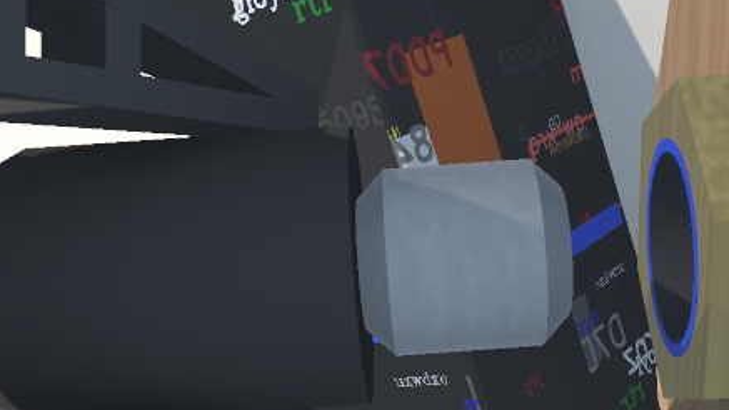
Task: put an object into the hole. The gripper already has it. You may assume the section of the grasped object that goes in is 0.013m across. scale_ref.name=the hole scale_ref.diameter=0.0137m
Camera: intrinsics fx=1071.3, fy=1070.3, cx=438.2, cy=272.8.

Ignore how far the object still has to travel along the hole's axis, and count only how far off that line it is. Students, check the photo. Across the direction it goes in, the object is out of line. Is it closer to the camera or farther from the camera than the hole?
Closer

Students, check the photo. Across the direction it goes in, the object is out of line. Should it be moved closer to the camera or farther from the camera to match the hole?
Farther
